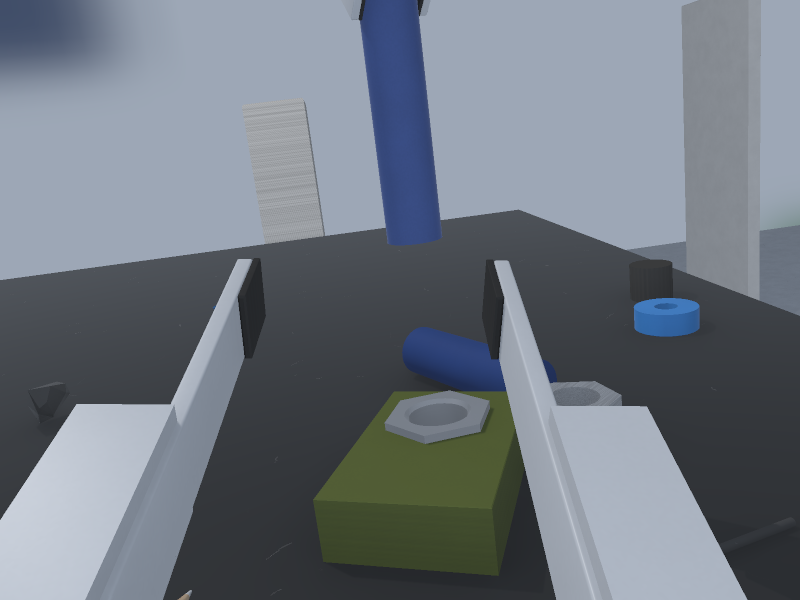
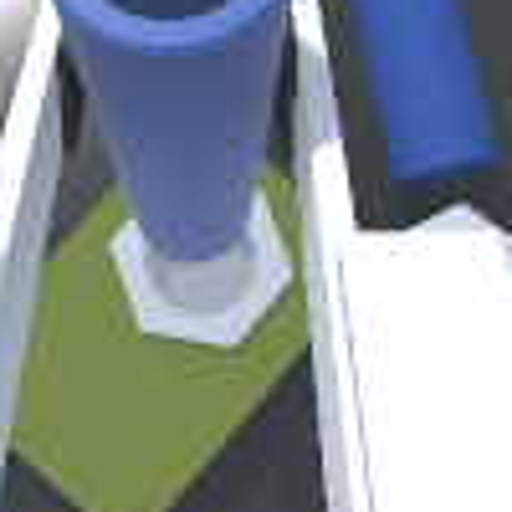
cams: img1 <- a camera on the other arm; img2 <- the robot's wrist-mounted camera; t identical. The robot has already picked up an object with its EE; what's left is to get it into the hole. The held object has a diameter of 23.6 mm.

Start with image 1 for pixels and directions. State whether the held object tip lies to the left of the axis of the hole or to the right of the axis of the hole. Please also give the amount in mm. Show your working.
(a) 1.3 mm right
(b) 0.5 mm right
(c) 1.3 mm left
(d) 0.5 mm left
Bottom at (414, 239), hole at (437, 411)
Gap along the axis ≈ 80.0 mm
Pushed straight in, it lands at (434, 411)
Its miss has a component of 2.8 px left
Scale that way ≈ 2.19 px/mm
Offset = 2.8 / 2.19 = 1.3 mm
Final answer: c
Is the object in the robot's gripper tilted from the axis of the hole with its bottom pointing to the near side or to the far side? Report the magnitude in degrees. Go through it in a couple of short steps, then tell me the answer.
If it were straight, the object would be seen about 81° from end-on
It's seen about 81° from end-on
Its top leans 81 - 81 = 0°
Final answer: 0 deg
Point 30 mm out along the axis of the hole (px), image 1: (430, 349)
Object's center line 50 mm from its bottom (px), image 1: (401, 120)
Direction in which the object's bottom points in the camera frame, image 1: [0.12, 0.96, 0.24]
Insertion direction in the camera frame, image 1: [0.12, 0.96, 0.24]
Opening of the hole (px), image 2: (201, 259)
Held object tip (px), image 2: (192, 205)
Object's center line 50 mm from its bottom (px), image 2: (187, 150)
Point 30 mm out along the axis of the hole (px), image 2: (200, 243)
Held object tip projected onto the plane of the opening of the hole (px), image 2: (197, 257)
